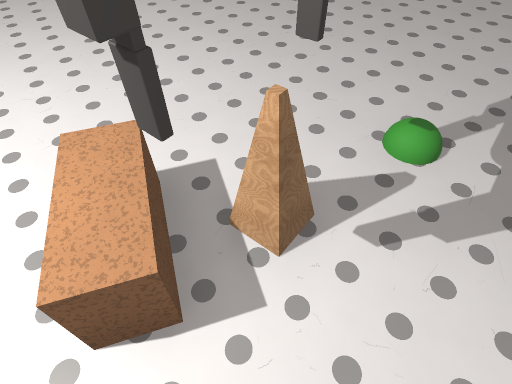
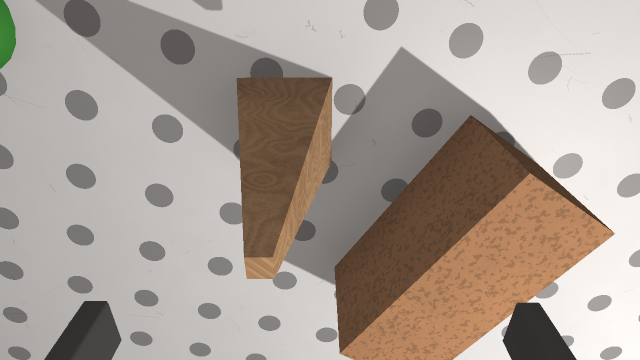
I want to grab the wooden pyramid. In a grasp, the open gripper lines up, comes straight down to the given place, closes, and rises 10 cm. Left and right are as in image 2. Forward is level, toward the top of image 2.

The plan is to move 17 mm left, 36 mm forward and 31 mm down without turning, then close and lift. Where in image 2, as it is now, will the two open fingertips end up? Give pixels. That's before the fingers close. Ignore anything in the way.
(73, 146) and (434, 150)

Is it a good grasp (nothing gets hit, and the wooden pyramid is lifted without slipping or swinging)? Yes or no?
No

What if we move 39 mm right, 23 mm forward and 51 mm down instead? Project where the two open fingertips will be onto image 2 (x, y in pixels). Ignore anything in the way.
(276, 156) and (570, 159)

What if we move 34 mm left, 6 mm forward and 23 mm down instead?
(36, 246) and (374, 248)

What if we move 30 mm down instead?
(157, 247) and (469, 249)

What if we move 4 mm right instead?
(130, 320) and (522, 321)

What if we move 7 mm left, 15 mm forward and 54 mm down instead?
(152, 173) and (435, 176)
